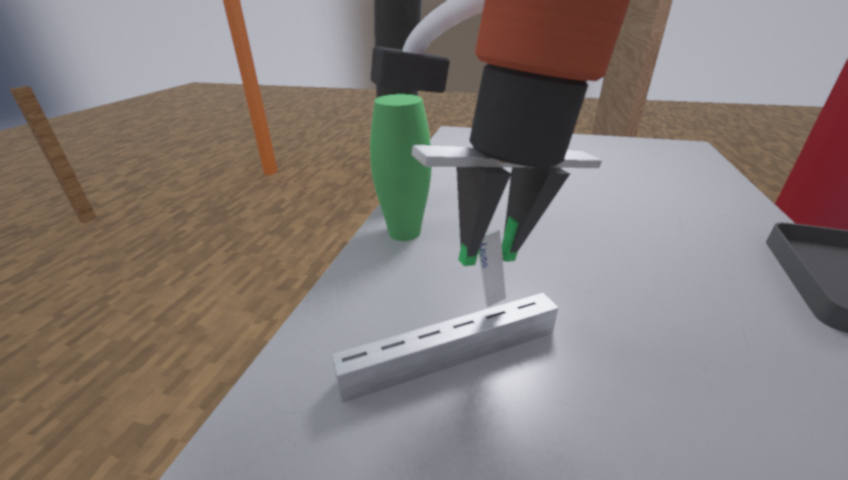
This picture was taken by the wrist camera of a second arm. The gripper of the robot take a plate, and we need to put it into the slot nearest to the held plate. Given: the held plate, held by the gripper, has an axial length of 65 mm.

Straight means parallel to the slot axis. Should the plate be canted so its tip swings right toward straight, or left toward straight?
Left
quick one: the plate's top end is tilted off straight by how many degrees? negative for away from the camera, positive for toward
+6°
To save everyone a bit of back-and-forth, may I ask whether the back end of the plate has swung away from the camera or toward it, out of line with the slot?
Toward
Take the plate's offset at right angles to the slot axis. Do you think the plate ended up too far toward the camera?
No
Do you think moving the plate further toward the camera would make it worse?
No
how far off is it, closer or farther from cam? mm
farther, 6 mm
